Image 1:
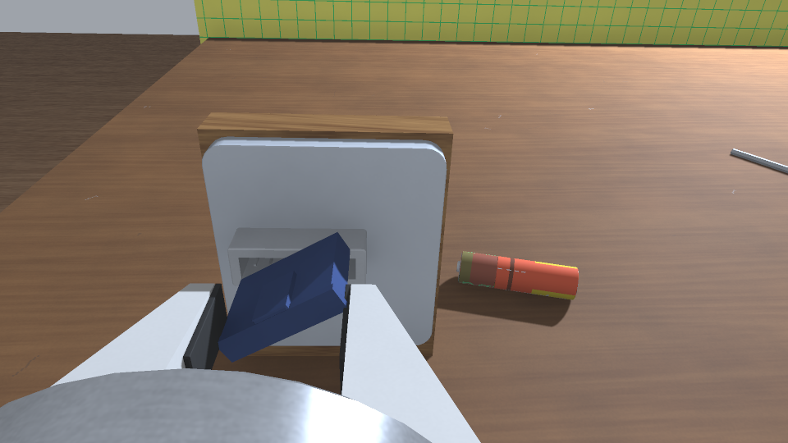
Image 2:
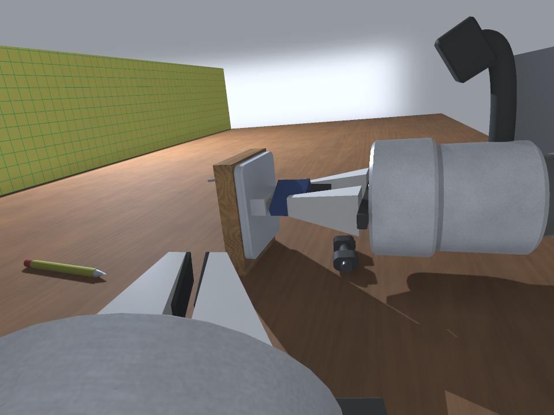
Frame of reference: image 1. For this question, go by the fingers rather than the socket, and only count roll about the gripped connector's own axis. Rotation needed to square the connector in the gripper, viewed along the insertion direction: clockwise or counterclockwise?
Clockwise
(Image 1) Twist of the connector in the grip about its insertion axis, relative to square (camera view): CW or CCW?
CCW
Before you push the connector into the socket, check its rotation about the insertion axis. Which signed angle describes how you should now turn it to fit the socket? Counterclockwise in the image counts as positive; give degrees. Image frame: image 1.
-30.3°
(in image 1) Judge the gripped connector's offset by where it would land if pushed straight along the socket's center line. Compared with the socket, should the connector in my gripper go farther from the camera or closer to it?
It should go farther from the camera.
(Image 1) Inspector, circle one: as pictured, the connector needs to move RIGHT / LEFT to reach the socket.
Right
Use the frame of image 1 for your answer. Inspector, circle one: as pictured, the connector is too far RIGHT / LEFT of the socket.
Left
